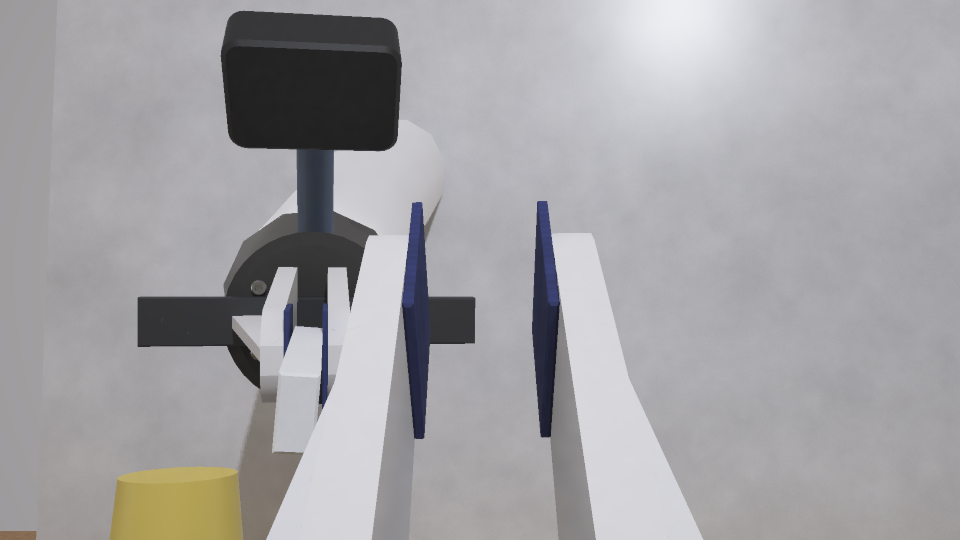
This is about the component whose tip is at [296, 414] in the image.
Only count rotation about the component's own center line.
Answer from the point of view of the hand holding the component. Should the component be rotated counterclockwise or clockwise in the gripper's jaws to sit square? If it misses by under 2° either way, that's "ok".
Clockwise
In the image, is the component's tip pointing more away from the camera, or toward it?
Toward
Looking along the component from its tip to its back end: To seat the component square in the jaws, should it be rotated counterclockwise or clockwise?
Counterclockwise
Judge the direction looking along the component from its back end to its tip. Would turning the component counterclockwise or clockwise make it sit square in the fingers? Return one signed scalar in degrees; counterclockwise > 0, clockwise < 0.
-4.6
